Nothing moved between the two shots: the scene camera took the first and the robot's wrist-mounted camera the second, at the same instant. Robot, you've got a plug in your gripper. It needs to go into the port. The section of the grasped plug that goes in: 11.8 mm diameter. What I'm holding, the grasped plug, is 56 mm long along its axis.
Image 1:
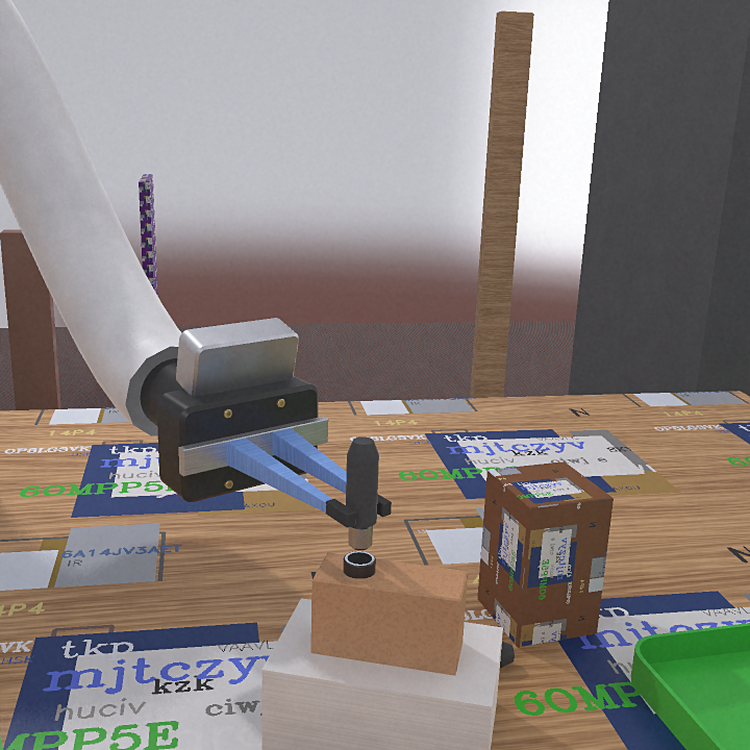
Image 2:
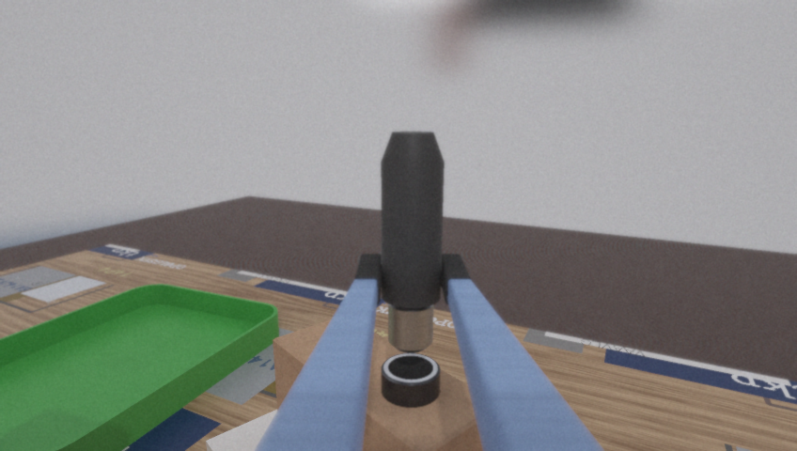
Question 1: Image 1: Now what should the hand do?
It's lined up and straight, so guide it straight in.
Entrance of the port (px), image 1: (359, 558)
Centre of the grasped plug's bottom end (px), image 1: (360, 546)
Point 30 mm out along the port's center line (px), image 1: (361, 502)
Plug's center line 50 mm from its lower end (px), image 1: (363, 451)
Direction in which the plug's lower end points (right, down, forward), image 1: [-0.03, 0.95, 0.31]
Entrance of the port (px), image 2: (410, 367)
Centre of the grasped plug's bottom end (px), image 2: (410, 345)
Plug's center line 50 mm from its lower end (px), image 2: (412, 155)
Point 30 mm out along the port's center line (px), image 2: (411, 260)
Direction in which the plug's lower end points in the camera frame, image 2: [0.00, 0.97, 0.24]
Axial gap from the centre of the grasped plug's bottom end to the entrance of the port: 6.4 mm
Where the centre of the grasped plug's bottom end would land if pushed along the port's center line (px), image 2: (410, 367)
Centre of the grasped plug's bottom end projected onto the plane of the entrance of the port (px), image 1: (359, 558)
